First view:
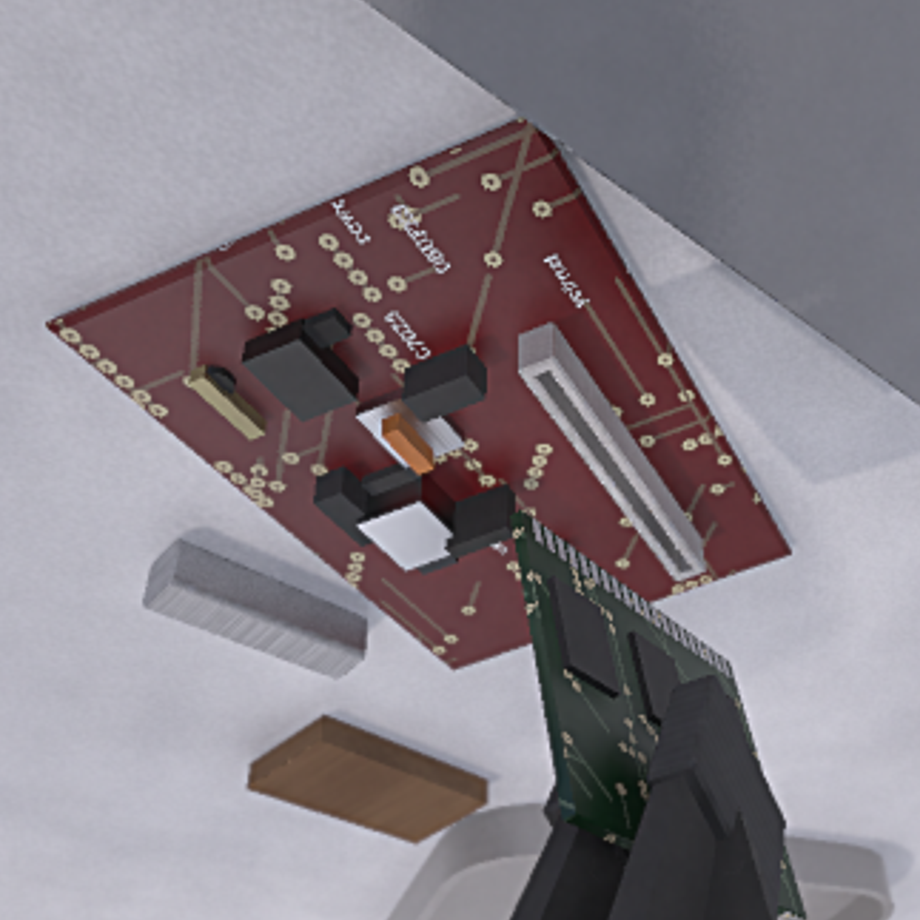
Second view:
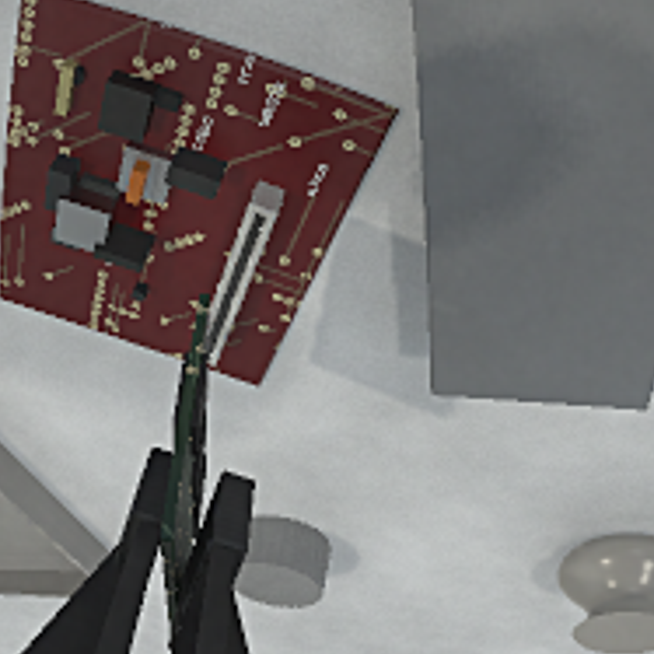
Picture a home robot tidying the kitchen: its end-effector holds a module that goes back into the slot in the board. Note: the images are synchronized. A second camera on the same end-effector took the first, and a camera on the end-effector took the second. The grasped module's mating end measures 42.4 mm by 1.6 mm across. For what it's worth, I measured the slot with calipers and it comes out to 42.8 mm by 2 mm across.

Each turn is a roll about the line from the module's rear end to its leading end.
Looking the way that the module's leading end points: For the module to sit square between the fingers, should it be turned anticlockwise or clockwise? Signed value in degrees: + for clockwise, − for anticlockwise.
12.0
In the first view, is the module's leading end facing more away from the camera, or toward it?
Away
